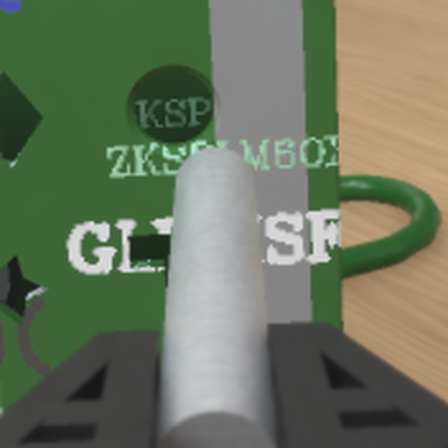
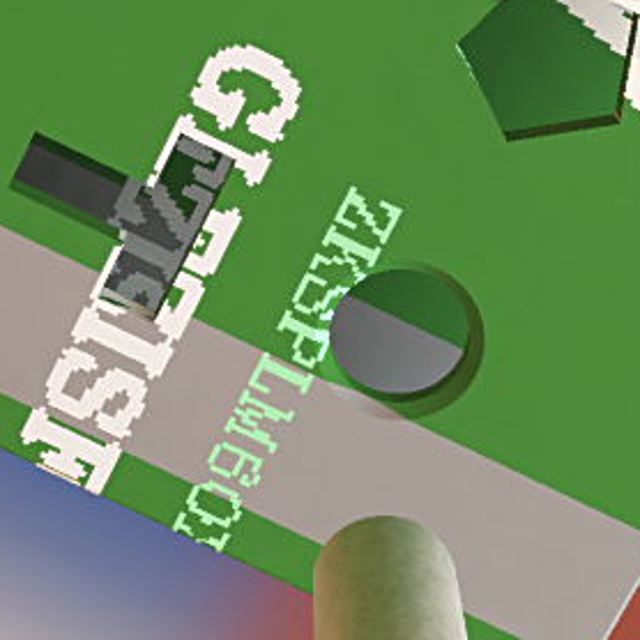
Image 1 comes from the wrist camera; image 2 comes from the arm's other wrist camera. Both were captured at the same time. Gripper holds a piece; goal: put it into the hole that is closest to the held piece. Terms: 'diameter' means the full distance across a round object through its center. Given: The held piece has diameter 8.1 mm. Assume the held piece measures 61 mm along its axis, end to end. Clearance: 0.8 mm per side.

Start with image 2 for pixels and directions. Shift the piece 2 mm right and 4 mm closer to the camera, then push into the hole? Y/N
Yes. It's already straight, so go ahead.
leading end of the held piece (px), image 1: [215, 185]
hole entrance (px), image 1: [173, 111]
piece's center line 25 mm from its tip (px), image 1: [215, 271]
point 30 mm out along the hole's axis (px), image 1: [172, 187]
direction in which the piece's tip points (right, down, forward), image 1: [0.03, -0.28, 0.96]
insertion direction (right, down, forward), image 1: [0.01, -0.29, 0.96]
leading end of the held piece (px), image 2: [384, 582]
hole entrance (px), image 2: [399, 340]
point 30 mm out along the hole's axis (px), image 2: [419, 519]
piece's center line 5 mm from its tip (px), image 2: [388, 620]
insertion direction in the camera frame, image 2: [0.06, -0.24, 0.97]
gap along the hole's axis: 30 mm
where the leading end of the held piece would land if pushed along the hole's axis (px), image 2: [370, 394]
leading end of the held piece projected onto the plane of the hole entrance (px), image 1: [209, 109]
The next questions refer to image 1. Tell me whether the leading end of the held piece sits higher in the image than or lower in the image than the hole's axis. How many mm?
0 mm
